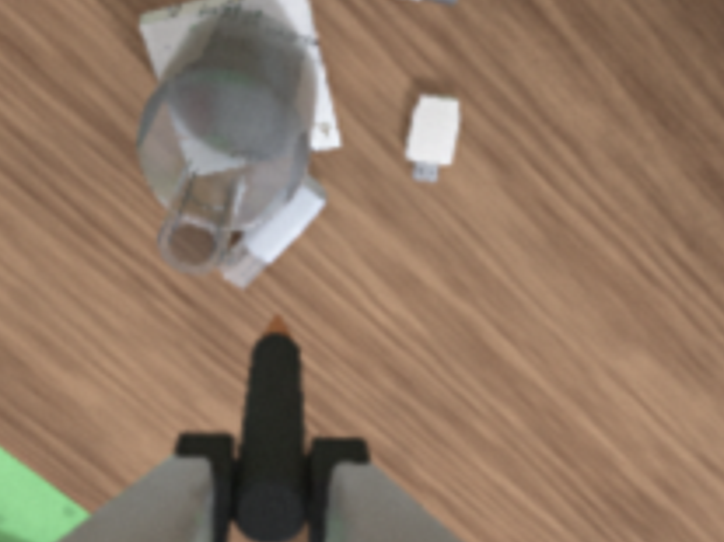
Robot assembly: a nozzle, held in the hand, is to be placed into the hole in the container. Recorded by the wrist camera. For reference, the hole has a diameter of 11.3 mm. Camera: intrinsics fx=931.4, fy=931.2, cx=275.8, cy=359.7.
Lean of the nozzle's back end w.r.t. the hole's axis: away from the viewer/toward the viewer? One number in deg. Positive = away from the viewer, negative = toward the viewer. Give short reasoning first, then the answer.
If it were straight, the nozzle would be seen about 35° from end-on
It's seen about 14° from end-on
Its back end leans 35 - 14 = 21° toward the viewer, so its tip points away from the viewer
Answer: -21
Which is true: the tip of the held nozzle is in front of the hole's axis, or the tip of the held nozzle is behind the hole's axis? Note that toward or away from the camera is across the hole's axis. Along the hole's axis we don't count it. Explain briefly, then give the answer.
Tip at (277, 317), hole at (191, 245)
Gap along the axis ≈ 6.8 mm
Pushed straight in, it lands at (280, 301)
Its miss has a component of 34.4 px away from the viewer
Scale that way ≈ 3.5 px/mm
Offset = 34.4 / 3.5 = 9.8 mm
Answer: Behind
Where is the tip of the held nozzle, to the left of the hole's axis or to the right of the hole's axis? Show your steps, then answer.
Tip at (277, 317), hole at (191, 245)
Gap along the axis ≈ 6.8 mm
Pushed straight in, it lands at (280, 301)
Its miss has a component of 98.9 px to the right
Scale that way ≈ 4.14 px/mm
Offset = 98.9 / 4.14 = 23.9 mm
Answer: Right
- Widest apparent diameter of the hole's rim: 48 px
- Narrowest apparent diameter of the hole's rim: 40 px
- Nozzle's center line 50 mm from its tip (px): (275, 379)
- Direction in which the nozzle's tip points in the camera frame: [0.01, -0.28, 0.96]
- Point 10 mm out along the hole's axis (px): (184, 266)
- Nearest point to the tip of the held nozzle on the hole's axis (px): (187, 259)
